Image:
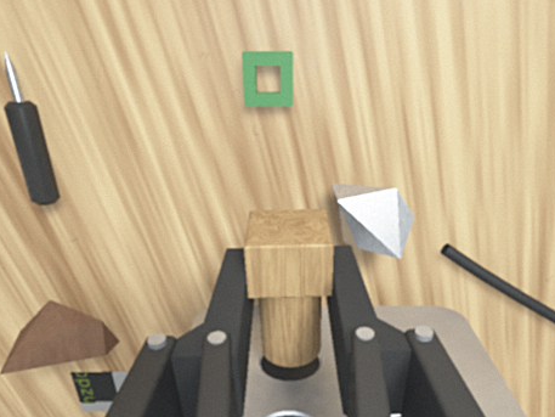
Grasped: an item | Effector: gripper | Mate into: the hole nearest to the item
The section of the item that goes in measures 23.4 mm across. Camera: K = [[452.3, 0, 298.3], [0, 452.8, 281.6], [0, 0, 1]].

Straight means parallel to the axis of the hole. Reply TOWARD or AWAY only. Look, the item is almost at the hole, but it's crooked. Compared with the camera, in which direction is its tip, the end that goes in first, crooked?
AWAY

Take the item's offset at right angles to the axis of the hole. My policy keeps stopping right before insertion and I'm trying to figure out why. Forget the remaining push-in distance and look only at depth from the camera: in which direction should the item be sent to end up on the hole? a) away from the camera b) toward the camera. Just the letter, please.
a

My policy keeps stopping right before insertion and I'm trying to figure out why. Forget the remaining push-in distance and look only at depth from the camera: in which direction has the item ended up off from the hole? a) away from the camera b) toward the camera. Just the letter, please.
b

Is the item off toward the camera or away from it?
toward
